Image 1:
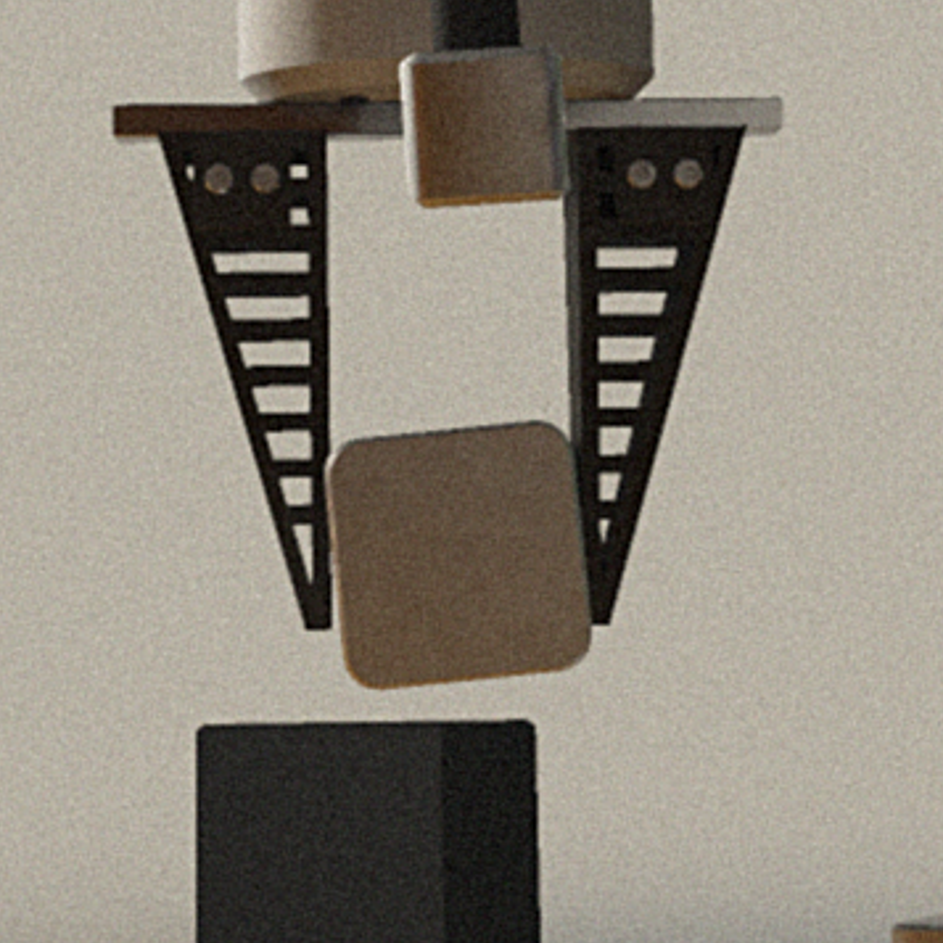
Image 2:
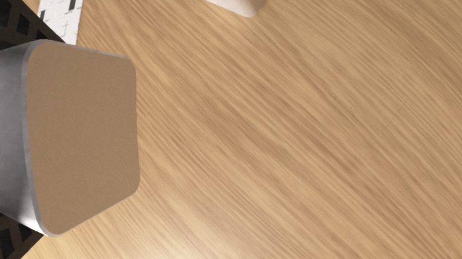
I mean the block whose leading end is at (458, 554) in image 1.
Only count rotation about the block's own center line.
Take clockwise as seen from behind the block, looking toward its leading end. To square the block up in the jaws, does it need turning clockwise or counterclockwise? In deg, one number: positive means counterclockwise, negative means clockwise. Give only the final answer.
5

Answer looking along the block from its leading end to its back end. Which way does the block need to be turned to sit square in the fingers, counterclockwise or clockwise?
Clockwise
